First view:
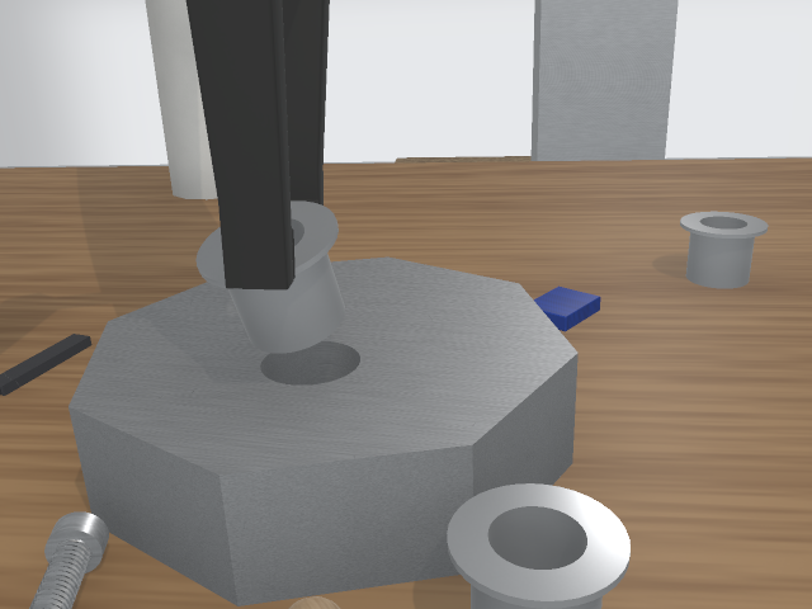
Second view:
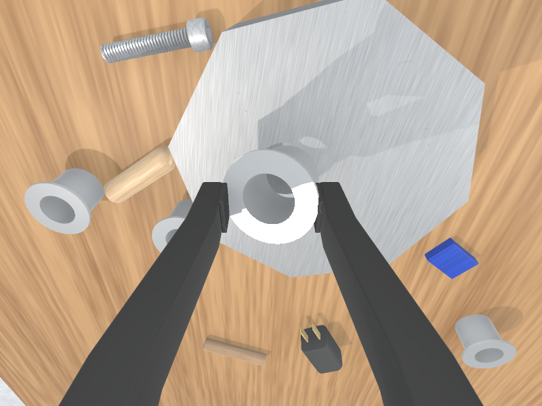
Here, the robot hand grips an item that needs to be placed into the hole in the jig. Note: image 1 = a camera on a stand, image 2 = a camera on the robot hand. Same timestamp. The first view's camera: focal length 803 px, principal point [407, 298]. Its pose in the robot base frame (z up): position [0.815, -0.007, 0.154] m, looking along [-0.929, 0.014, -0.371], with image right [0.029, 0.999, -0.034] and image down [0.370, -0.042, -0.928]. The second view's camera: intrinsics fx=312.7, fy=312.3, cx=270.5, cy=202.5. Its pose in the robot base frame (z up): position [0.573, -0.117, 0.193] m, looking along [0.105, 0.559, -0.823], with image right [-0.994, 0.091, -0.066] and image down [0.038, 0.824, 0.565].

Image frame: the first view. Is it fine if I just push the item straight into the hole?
Not yet. Swing the item's rear end 12 deg right and 13 deg farther from the camera, pivoting on its leading end. Move the item 3.2 mm right and 2.6 mm closer to the camera. Then slide it straight in.

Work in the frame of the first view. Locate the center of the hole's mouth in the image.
[310, 361]

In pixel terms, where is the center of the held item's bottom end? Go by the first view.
[296, 320]

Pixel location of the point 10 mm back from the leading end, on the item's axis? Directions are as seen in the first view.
[287, 295]

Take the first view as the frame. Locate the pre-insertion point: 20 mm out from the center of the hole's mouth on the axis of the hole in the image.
[305, 303]

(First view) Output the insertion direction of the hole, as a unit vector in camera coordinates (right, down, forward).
[0.03, 0.93, 0.37]

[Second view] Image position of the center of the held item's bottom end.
[288, 176]

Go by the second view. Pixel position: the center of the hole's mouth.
[285, 169]

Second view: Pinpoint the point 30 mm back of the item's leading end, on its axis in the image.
[268, 199]

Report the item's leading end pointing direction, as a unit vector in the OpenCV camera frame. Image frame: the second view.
[0.32, -0.40, 0.86]

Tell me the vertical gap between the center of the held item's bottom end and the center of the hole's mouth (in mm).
13.7 mm

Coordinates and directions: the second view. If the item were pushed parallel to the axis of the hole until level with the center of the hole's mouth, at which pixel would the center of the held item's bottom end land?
[288, 163]

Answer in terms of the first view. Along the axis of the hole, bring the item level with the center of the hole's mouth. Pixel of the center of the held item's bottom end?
[300, 359]
